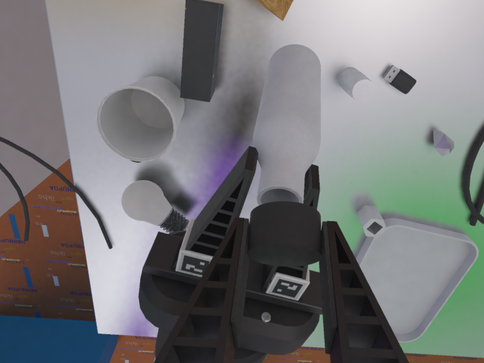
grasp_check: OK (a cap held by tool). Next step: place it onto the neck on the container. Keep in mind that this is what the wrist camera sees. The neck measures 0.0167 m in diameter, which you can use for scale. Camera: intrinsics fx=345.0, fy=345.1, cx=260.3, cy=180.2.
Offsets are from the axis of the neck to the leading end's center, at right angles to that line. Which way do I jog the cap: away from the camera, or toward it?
away
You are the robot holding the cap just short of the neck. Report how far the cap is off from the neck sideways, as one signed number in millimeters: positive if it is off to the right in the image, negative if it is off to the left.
+2.4 mm
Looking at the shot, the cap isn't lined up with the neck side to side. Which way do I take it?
Left
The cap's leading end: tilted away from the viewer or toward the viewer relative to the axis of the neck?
Toward
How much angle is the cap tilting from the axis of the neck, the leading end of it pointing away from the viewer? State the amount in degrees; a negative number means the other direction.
-14.6
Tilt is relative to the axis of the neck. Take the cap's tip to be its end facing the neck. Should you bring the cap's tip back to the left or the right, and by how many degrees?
The right, 3.7°
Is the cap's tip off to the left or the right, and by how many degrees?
The left, 3.7°
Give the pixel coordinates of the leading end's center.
(285, 215)
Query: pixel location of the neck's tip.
(279, 201)
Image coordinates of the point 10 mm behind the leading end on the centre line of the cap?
(284, 245)
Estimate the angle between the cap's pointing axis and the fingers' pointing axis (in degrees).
19.9°
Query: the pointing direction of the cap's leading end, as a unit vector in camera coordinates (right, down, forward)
[0.06, -0.87, 0.48]
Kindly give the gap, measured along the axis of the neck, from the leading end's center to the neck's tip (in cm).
0.98 cm
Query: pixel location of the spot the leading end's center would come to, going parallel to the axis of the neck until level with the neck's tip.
(287, 193)
